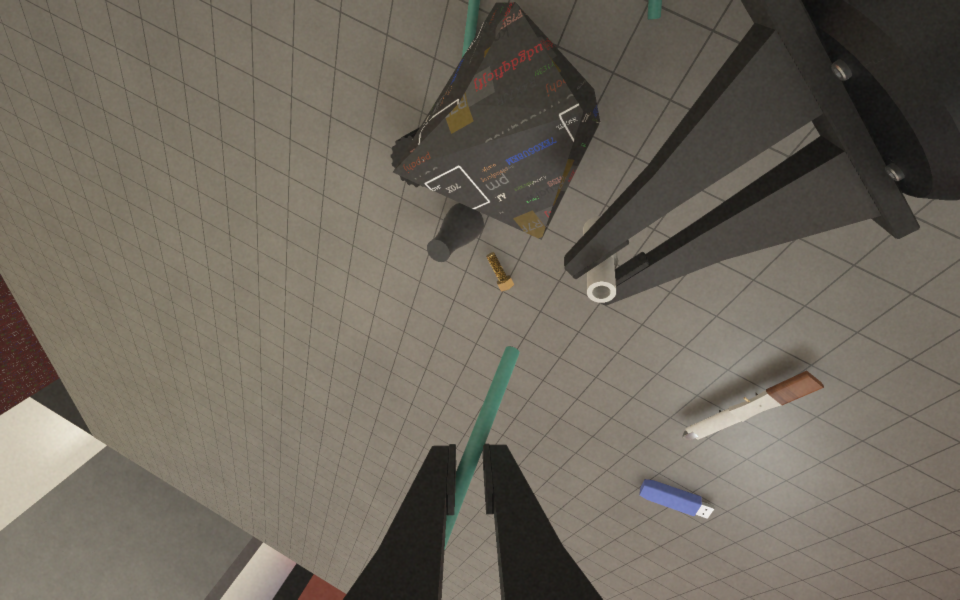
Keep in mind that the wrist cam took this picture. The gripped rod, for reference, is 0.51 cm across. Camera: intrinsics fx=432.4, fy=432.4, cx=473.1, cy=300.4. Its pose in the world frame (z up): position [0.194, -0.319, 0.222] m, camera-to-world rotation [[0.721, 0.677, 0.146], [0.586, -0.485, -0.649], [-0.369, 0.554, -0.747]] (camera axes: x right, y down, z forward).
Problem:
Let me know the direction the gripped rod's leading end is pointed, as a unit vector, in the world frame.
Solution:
[-0.21, 0.32, -0.93]
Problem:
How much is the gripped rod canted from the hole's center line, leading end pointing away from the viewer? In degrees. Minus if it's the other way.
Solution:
-15
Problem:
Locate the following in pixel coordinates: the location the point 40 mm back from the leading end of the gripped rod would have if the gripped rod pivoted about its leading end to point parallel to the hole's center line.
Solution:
(495, 461)
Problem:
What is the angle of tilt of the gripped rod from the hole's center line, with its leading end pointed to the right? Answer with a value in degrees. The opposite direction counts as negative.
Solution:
13
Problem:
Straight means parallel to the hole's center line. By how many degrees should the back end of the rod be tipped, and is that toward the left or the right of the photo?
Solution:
13°, toward the right.
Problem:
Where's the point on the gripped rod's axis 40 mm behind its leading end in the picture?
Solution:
(467, 465)
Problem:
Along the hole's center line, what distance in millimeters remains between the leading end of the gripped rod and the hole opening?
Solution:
20 mm
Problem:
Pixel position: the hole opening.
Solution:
(601, 292)
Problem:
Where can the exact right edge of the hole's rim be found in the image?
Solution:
(610, 292)
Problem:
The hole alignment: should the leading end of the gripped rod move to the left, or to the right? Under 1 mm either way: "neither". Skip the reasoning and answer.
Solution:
right
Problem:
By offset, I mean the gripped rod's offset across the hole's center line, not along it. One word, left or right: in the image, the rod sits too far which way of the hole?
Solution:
left
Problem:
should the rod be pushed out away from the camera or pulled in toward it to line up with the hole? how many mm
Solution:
pulled in toward the camera, 10 mm
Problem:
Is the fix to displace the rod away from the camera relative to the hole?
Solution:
No
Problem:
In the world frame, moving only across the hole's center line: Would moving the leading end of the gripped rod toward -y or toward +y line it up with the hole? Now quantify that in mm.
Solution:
+y, 26 mm
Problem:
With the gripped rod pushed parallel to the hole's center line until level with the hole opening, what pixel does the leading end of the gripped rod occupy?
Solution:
(519, 308)
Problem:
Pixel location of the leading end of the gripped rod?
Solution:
(512, 349)
